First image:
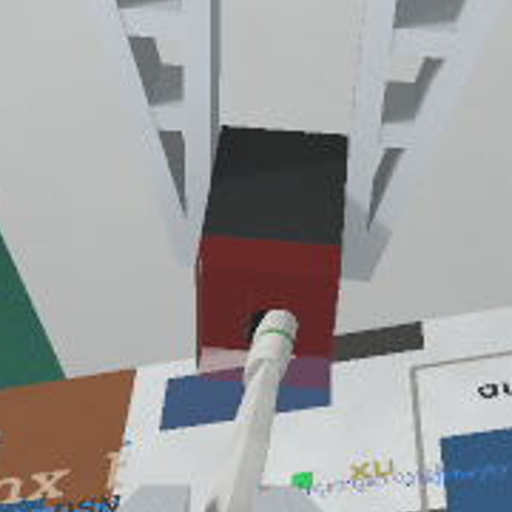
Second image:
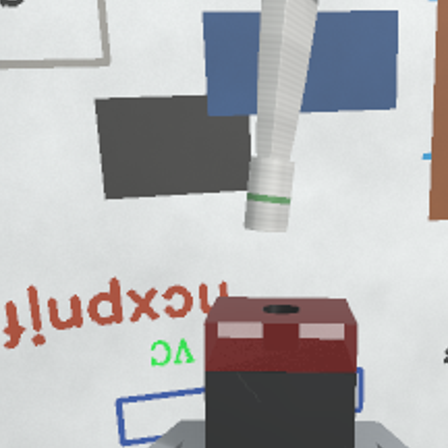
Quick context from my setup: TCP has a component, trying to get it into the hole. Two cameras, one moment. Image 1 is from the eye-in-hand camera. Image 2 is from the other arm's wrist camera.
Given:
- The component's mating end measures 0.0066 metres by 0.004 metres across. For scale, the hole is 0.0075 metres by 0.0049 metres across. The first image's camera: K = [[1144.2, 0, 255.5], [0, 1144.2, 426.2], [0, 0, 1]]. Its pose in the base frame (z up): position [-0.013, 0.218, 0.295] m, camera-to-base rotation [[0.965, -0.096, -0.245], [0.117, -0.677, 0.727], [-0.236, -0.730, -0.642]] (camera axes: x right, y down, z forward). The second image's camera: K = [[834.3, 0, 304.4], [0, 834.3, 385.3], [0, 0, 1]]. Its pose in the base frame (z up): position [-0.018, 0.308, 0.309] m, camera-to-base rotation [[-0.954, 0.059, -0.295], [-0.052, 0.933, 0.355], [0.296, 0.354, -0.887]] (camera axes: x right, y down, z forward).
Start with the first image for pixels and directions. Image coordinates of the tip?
(276, 327)

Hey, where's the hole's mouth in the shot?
(264, 330)

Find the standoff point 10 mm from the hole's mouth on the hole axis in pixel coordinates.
(258, 385)

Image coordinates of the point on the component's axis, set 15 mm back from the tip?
(251, 422)

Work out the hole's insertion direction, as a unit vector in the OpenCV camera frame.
[0.09, -0.76, 0.65]

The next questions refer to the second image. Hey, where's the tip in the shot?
(265, 230)

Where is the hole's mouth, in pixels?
(281, 309)

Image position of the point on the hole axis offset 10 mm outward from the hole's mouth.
(282, 232)

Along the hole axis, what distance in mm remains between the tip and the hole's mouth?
11.0 mm

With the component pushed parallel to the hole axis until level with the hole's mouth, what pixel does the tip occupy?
(265, 324)

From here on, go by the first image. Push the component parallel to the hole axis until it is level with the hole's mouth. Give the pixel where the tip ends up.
(283, 265)

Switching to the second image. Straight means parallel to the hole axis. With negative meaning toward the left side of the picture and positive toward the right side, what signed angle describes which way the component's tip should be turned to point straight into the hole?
+6°

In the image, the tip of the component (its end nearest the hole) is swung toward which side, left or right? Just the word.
left

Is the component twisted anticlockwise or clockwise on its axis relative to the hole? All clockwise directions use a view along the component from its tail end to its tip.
clockwise

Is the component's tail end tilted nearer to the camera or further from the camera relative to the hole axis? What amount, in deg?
1 degree further

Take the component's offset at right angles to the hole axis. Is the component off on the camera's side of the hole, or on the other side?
the camera's side

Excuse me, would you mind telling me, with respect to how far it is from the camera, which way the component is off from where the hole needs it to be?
Too near the camera
